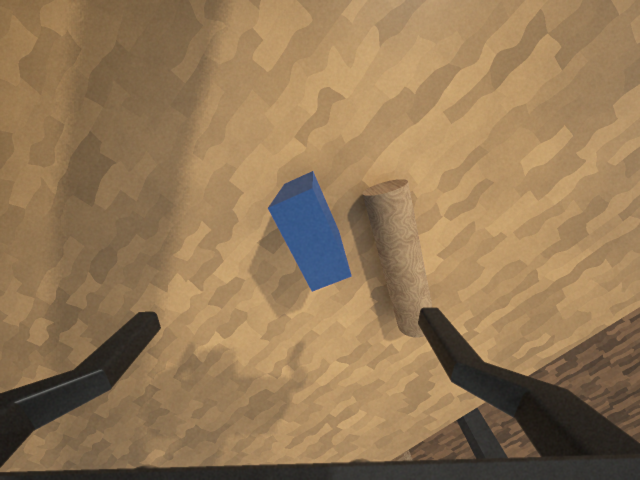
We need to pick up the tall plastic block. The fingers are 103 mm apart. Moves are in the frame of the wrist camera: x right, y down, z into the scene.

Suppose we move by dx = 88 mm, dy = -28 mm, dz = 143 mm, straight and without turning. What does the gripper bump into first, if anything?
The tall plastic block

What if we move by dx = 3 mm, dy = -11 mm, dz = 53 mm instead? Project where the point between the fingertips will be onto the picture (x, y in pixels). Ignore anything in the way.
(305, 272)

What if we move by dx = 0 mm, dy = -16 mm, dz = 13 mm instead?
(293, 273)

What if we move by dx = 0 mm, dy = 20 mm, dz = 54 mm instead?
(300, 322)

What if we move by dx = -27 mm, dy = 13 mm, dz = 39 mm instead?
(249, 320)
